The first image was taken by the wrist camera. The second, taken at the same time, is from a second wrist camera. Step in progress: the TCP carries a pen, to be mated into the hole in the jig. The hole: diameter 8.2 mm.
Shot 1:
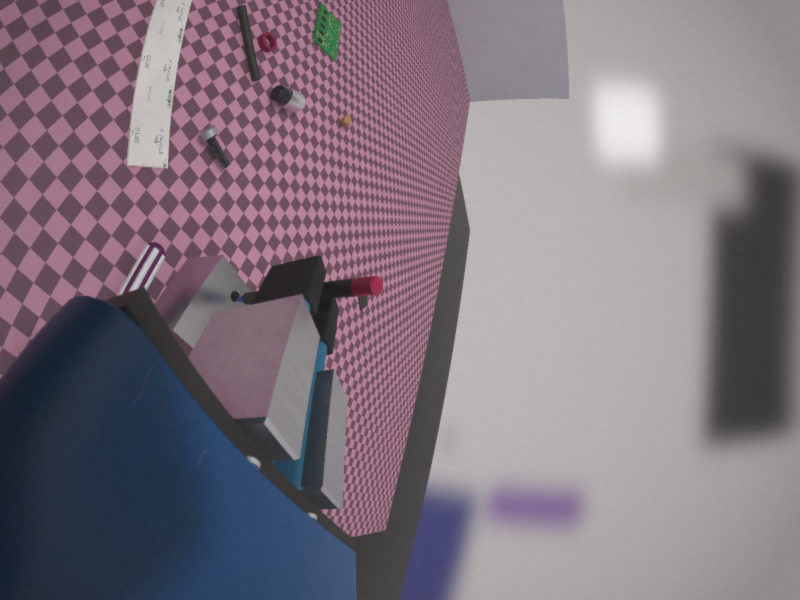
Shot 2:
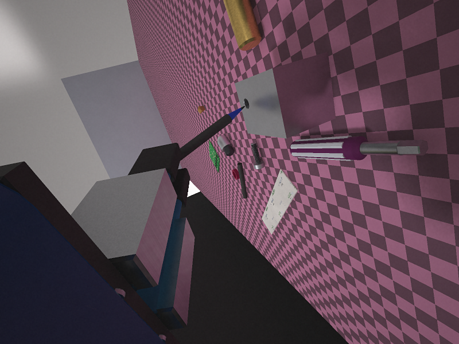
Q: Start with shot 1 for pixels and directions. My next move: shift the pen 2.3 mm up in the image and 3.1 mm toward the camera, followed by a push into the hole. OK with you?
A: Not yet. That move goes the wrong way. Tilt the pen's back end 4° down in the image and 16° away from the camera, pivoting on its leading end. Move the pen 2.3 mm up in the image and 3.1 mm away from the camera. Then push it straight in.
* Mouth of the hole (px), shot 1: (235,296)
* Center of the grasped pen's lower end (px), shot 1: (235,299)
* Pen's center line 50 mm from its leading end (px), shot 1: (274,295)
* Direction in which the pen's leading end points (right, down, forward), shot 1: [-0.80, 0.05, 0.59]
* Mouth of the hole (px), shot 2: (246,103)
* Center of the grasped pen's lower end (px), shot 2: (244,106)
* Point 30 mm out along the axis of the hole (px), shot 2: (213,114)
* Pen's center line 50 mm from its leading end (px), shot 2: (197,141)
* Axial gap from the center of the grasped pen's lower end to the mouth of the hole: 3.9 mm
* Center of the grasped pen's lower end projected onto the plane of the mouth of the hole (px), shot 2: (248,104)
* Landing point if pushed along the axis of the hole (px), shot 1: (232,299)
